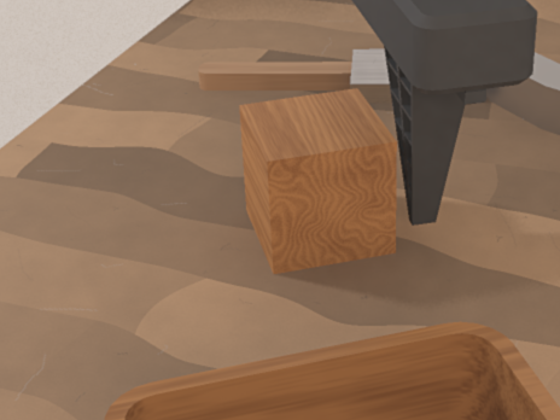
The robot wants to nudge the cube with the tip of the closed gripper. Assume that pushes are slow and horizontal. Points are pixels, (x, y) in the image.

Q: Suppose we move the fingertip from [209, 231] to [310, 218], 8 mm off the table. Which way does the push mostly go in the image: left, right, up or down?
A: right

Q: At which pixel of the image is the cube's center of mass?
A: [316, 178]

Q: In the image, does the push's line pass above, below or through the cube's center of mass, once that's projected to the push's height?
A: Through it

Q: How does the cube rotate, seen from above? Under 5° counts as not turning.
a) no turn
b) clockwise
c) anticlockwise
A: a
